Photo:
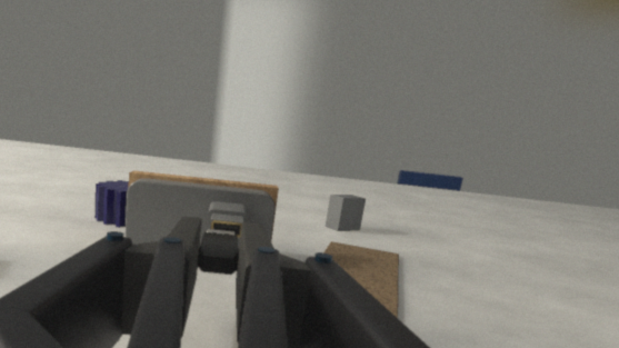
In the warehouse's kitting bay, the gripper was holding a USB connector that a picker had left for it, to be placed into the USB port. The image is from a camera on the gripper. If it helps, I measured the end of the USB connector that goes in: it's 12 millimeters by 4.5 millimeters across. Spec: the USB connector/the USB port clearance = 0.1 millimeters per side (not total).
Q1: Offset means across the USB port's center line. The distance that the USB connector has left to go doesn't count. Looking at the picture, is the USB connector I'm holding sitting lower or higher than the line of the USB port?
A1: lower
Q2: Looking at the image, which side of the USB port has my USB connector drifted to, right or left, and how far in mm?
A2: Left, 2.6 mm
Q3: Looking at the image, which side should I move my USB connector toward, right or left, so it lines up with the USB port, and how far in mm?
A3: Right, 2.6 mm
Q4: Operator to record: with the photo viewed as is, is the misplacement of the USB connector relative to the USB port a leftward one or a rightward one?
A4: Leftward
